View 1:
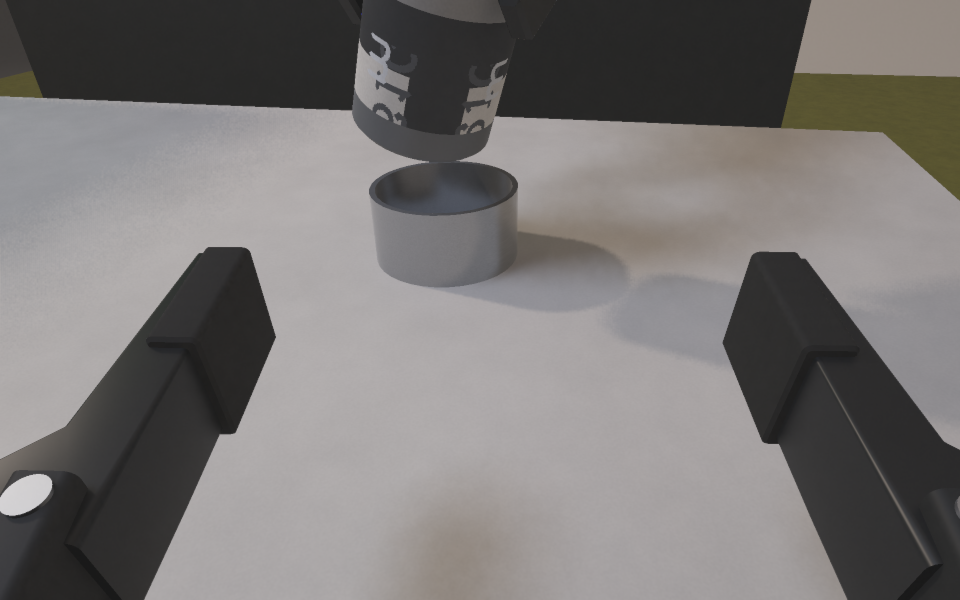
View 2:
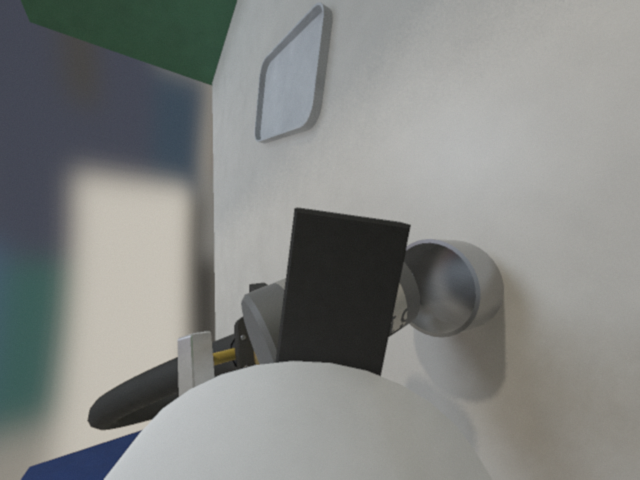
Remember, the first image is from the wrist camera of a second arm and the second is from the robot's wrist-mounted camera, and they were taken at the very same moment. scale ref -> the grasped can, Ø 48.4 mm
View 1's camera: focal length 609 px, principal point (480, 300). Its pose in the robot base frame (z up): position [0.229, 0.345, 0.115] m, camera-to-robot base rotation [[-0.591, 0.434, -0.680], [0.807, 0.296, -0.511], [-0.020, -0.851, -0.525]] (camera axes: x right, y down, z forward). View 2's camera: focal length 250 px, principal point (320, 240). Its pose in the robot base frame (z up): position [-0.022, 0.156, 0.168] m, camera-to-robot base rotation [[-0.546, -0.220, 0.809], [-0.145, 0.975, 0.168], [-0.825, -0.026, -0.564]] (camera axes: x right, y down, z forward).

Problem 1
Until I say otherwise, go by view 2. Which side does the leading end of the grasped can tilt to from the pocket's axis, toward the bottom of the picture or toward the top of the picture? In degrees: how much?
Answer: 16° up

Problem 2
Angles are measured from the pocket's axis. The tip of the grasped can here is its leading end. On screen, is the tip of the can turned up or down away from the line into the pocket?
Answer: up

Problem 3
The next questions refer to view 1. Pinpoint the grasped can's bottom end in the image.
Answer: (420, 126)

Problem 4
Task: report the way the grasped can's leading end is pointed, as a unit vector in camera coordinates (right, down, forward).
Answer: [-0.23, 0.70, 0.67]

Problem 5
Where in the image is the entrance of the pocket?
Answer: (443, 185)

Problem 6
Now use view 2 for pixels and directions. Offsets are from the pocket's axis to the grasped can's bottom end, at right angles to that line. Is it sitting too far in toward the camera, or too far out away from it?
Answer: Too far out away from it

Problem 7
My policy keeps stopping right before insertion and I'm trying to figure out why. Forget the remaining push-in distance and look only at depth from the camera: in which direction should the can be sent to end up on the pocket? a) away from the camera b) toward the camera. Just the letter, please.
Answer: b

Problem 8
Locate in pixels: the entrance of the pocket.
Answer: (428, 286)

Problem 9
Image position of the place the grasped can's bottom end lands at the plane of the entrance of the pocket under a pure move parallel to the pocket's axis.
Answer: (413, 280)

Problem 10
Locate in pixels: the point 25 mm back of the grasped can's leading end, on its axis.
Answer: (352, 300)

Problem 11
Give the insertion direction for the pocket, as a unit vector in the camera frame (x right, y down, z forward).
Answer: [0.83, 0.03, 0.56]

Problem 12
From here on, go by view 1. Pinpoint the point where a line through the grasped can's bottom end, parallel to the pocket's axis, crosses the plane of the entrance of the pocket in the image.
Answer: (425, 194)

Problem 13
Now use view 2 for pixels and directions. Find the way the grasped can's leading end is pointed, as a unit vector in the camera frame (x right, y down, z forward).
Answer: [0.84, -0.29, 0.47]

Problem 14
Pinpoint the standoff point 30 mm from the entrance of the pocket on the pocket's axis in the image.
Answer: (395, 291)

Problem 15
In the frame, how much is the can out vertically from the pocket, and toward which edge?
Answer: 5.0 mm, toward the top edge

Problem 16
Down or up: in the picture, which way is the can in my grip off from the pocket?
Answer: up

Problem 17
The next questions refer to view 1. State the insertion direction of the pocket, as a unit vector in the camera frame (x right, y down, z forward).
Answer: [0.02, 0.85, 0.52]

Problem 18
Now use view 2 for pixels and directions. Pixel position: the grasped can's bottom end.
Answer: (386, 283)

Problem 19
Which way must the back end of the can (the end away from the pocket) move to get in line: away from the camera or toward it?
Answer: Toward it

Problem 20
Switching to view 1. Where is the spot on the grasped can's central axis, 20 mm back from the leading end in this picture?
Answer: (431, 73)

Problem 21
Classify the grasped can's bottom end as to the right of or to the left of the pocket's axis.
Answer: left
